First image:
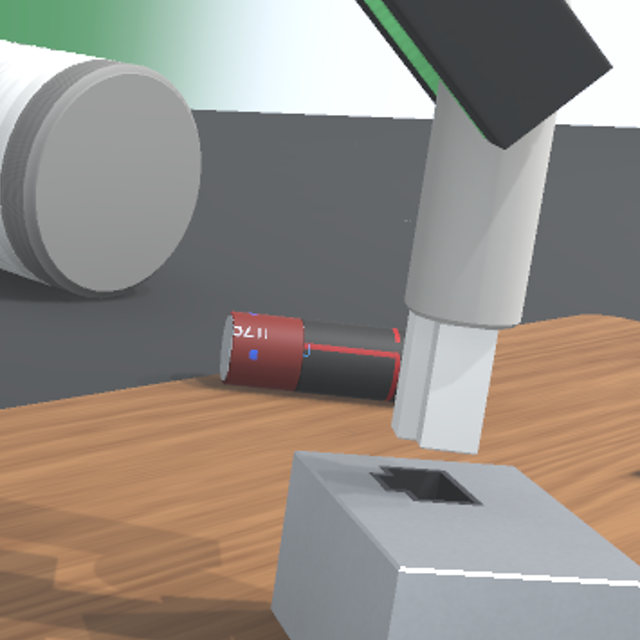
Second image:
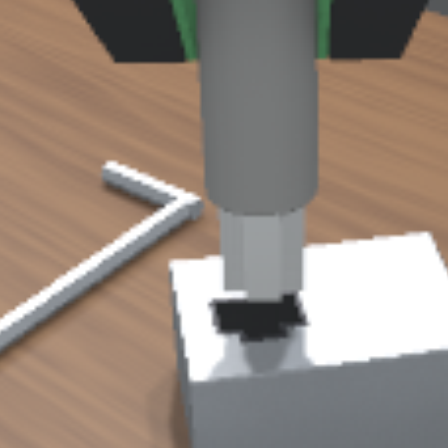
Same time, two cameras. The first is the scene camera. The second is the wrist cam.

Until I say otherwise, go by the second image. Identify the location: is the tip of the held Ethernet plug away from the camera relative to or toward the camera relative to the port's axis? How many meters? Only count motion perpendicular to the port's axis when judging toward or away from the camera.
0.000 m
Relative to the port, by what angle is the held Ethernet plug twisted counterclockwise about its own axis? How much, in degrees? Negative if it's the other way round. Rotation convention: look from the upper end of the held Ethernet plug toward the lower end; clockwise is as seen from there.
-10
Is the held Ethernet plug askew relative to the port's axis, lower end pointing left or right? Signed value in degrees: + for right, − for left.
0
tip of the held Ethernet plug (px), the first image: (440, 439)
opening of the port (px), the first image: (429, 485)
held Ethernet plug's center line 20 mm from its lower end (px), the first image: (467, 273)
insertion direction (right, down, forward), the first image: [-0.11, 0.97, 0.23]
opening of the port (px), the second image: (257, 312)
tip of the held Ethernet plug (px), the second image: (264, 279)
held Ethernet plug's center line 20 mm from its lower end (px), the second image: (260, 160)
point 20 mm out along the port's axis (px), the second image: (253, 198)
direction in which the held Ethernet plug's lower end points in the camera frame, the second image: [0.02, 0.88, 0.47]
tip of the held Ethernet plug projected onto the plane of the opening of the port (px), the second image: (265, 312)
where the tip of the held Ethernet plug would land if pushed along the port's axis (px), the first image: (432, 488)
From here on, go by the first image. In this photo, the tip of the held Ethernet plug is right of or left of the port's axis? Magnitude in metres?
0.000 m
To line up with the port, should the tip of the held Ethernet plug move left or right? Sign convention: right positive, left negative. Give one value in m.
0.000
